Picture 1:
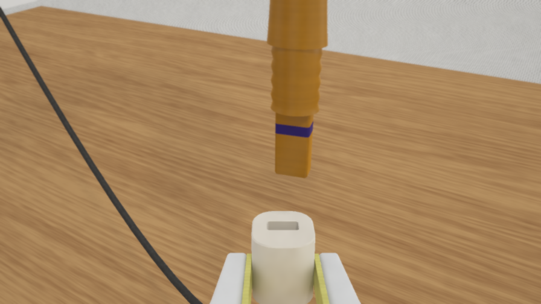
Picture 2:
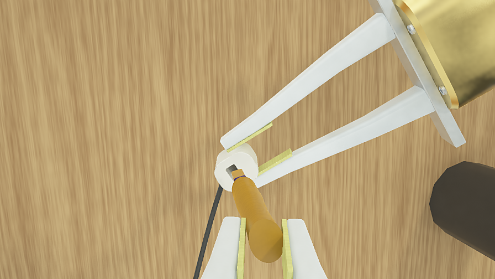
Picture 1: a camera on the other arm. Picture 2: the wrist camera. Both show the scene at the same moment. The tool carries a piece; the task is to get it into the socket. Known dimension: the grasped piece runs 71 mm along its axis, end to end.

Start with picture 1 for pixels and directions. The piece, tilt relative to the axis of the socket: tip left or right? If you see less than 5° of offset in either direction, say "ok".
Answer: ok

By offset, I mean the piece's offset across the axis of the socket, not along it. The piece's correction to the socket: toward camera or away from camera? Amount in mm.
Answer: Away from camera, 4.6 mm.

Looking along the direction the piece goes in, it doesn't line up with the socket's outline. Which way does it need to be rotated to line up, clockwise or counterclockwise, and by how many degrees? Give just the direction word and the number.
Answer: counterclockwise 17

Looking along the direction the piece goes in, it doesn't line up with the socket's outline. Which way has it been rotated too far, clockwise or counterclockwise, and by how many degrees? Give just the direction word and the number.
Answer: clockwise 17

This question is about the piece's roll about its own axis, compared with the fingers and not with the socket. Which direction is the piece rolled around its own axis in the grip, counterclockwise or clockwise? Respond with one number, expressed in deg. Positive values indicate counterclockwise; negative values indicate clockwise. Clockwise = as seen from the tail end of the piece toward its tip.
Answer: 18

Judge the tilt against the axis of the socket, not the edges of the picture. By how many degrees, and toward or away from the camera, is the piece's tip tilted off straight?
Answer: 9 degrees, away from the camera.

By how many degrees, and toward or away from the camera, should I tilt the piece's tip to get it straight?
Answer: 9 degrees, toward the camera.

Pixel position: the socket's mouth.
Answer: (282, 225)

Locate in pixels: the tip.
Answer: (292, 171)

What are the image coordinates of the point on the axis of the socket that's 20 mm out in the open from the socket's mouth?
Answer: (283, 163)

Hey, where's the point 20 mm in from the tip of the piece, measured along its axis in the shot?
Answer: (295, 104)

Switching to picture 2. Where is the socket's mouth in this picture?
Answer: (234, 173)

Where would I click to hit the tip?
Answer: (239, 178)

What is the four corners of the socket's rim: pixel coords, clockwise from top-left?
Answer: (225, 169), (234, 163), (243, 177), (234, 183)

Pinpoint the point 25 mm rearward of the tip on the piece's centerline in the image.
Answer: (246, 194)

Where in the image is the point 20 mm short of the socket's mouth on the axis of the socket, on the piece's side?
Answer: (233, 188)

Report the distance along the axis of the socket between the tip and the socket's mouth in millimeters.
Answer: 19.4 mm

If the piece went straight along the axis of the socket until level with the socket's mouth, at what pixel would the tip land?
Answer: (239, 165)

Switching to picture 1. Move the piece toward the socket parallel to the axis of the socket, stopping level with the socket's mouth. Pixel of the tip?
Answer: (291, 232)

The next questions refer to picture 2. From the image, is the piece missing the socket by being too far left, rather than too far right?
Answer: No

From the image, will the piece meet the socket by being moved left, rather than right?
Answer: Yes

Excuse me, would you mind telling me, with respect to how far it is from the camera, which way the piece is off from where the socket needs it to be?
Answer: Too near the camera

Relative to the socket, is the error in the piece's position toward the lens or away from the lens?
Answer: Toward the lens
